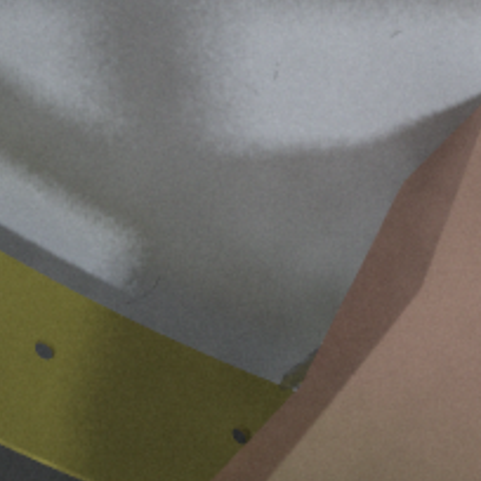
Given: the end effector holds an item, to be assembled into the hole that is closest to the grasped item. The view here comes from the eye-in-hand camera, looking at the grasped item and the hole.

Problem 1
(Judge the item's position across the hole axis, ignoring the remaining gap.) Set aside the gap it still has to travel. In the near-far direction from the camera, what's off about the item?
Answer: It's too far from the camera.
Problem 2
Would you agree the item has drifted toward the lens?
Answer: No
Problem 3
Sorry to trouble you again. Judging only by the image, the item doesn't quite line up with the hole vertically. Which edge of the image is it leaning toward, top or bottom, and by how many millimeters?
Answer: Top, 2.6 mm
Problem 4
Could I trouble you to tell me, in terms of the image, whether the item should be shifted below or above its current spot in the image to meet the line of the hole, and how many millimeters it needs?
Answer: Below, 2.6 mm
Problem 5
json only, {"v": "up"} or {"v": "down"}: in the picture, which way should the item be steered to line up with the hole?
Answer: {"v": "down"}
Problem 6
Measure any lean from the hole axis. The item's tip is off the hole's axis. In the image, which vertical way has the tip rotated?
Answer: Down
